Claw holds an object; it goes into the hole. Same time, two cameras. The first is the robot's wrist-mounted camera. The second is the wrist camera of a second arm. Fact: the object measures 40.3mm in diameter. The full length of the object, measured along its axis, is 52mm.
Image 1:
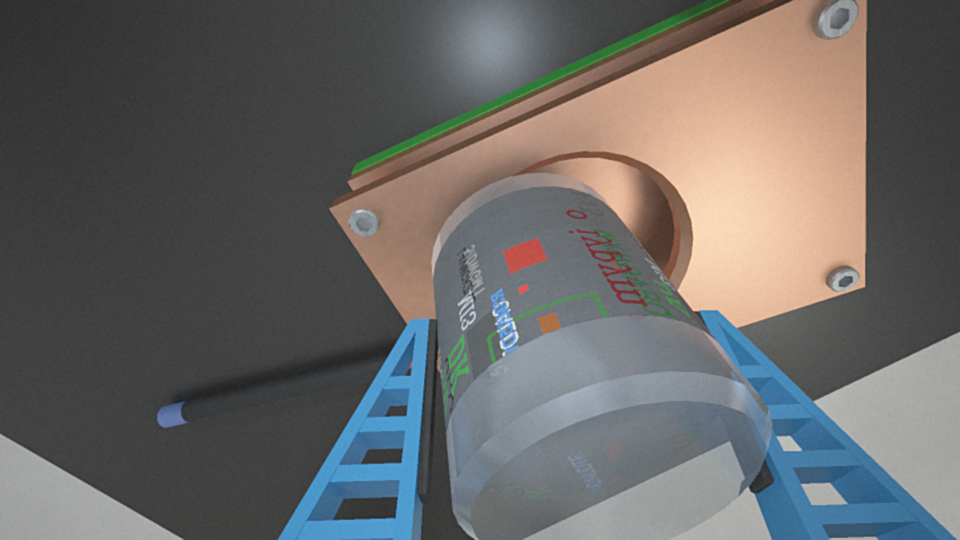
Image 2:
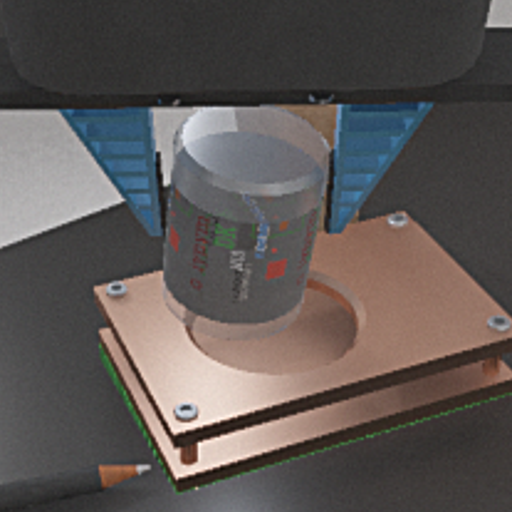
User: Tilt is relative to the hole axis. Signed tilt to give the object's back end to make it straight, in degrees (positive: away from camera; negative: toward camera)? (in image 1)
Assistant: -7°
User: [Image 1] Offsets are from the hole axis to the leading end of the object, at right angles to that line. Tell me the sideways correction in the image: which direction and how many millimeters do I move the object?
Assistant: Right, 10 mm
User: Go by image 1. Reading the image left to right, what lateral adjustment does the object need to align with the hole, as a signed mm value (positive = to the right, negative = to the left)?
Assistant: +10 mm
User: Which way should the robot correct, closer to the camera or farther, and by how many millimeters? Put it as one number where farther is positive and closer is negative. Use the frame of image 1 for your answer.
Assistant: +8 mm
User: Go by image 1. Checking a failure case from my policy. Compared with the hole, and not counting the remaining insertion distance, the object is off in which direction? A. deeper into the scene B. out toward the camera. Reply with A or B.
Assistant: B
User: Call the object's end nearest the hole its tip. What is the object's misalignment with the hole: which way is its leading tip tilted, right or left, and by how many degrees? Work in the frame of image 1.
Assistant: Left, 5 degrees
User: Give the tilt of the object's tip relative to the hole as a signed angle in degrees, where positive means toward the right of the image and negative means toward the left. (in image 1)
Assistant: -5°
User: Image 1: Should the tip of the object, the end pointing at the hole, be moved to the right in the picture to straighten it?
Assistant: Yes
